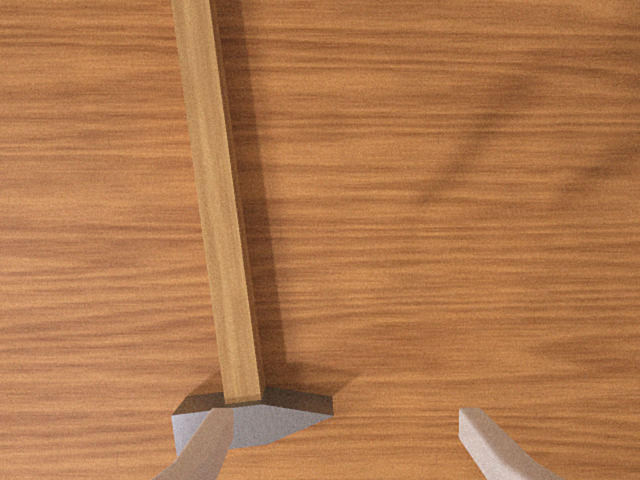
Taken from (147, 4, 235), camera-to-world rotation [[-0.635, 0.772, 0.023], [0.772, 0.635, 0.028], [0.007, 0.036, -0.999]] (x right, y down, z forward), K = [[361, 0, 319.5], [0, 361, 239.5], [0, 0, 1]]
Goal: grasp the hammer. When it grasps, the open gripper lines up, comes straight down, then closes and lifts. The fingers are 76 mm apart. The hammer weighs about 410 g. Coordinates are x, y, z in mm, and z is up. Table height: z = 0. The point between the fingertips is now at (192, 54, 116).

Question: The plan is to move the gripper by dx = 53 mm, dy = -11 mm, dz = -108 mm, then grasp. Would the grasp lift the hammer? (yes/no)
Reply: yes

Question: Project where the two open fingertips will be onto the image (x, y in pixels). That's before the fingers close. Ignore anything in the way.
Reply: (207, 383) and (326, 383)

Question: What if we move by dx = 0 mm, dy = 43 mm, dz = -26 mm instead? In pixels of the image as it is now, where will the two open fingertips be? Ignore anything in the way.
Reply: (329, 454) and (513, 454)

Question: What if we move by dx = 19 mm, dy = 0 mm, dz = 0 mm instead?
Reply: (198, 466) and (422, 466)
